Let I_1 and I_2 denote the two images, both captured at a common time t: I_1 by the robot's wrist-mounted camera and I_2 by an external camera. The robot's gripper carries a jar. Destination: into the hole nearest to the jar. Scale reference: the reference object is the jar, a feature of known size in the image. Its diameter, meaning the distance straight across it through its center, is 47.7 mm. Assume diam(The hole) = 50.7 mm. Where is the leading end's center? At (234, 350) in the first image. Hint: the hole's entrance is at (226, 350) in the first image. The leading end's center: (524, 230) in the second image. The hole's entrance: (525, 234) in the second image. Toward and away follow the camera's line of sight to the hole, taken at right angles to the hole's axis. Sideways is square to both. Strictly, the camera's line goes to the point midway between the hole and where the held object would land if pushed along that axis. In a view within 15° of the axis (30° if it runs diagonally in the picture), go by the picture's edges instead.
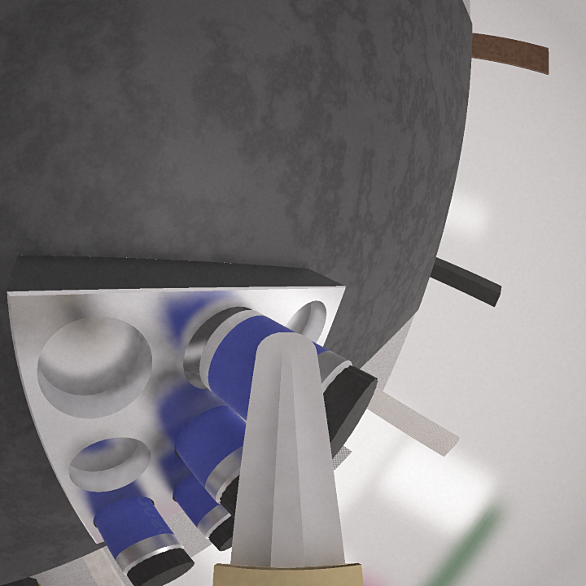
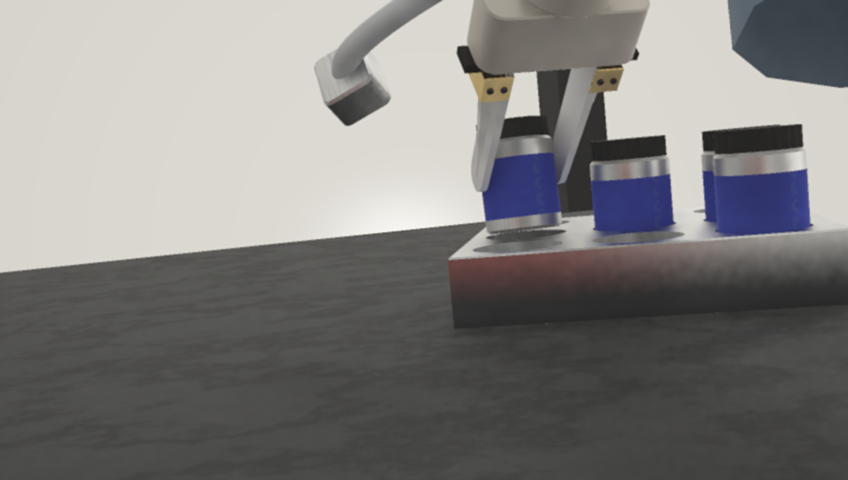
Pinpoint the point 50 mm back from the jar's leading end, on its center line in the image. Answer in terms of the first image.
(313, 403)
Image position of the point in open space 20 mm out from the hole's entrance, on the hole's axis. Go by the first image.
(250, 372)
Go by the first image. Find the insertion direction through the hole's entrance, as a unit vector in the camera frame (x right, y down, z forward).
[-0.72, -0.40, 0.57]
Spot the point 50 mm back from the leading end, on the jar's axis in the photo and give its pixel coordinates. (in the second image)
(515, 151)
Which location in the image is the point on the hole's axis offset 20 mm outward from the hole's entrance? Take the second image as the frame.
(523, 202)
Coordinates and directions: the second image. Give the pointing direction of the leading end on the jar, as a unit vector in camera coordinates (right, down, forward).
[0.12, 0.99, 0.00]
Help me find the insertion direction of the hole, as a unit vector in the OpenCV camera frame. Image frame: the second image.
[0.09, 0.99, 0.09]
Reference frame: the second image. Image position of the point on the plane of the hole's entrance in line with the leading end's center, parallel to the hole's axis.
(525, 233)
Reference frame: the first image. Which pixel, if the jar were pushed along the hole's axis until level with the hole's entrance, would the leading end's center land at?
(231, 348)
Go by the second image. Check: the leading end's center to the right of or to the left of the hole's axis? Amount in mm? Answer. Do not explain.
Left, 0.5 mm
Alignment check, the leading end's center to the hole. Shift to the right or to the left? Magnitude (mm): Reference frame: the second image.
Right, 0.5 mm
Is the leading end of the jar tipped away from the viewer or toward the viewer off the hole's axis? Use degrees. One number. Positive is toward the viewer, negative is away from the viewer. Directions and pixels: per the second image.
5
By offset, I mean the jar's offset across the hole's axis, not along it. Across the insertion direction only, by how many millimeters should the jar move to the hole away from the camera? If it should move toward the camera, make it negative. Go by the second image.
-3.4 mm
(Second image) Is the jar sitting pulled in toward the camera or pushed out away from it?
Pushed out away from the camera, 3.4 mm.
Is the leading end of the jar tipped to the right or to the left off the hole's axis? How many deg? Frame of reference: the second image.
Right, 2°
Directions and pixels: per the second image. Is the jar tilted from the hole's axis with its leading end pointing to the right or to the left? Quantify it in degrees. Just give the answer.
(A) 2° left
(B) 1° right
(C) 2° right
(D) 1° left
C
